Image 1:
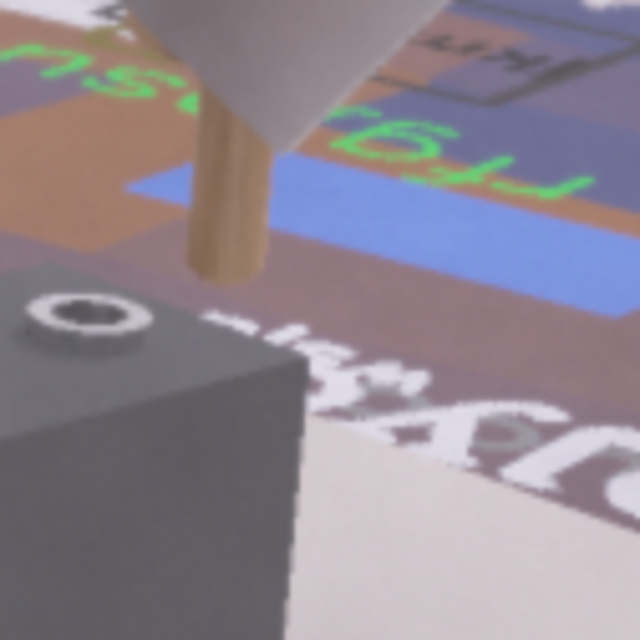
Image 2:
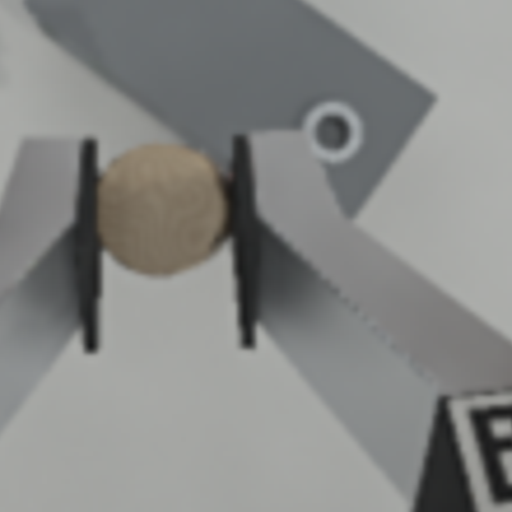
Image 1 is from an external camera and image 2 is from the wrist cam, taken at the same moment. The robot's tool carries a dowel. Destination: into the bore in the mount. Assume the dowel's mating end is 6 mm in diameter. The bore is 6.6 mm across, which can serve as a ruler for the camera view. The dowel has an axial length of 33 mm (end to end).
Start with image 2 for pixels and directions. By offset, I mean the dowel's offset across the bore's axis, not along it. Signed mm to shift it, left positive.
-24 mm

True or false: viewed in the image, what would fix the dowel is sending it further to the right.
True

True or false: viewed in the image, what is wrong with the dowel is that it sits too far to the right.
False

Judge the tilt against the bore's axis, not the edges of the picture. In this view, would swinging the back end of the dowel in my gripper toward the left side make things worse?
Yes

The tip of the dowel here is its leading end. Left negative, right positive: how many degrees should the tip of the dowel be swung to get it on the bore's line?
-10.3°

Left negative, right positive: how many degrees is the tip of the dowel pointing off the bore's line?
10.3°

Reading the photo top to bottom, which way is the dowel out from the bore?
Toward the bottom

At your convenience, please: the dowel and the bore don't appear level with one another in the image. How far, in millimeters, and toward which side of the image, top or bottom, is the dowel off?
Toward the bottom, 12 mm

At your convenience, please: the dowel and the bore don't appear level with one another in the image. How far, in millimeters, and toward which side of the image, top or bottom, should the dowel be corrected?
Toward the top, 12 mm
